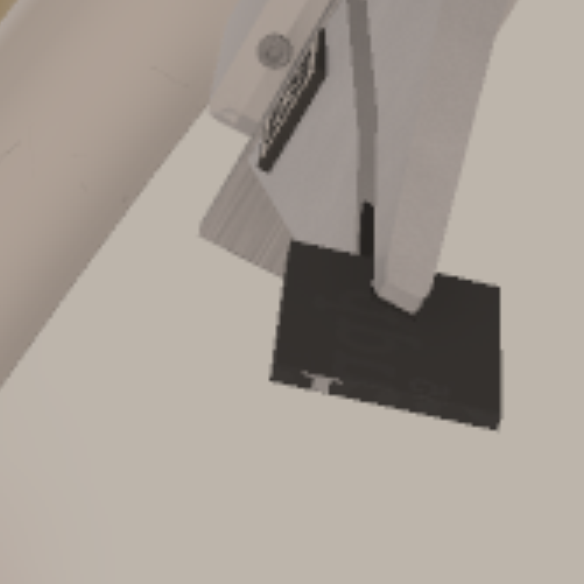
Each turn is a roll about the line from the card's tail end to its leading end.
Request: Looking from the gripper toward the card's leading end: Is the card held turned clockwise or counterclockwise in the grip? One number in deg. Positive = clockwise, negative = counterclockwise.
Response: 16
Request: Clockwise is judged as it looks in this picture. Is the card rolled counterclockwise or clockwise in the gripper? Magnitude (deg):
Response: Counterclockwise, 16°
